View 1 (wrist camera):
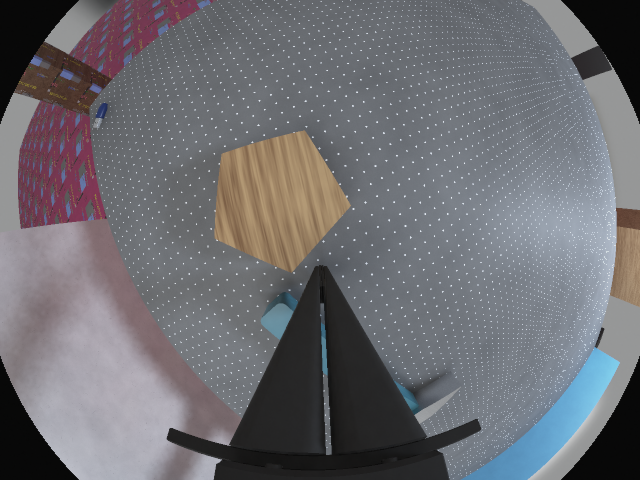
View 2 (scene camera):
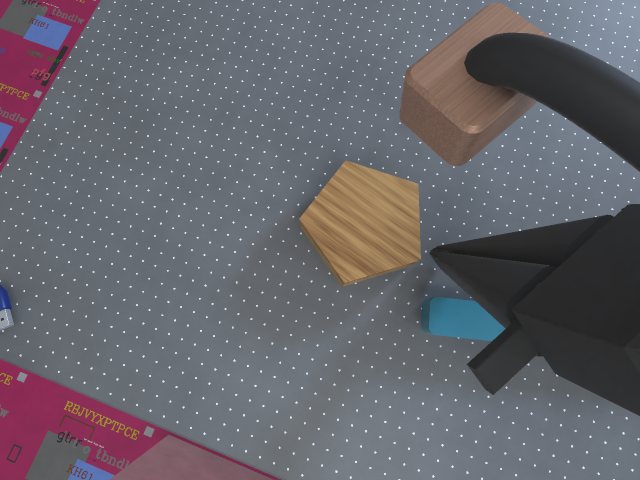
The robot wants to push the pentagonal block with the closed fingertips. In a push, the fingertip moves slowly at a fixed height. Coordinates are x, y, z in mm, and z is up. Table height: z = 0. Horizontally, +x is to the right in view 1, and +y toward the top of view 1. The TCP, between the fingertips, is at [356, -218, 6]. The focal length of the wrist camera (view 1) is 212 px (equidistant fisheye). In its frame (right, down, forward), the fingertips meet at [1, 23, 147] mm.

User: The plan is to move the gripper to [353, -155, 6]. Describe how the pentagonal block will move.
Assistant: It slides, and turns counterclockwise by about 30° (seen from above).
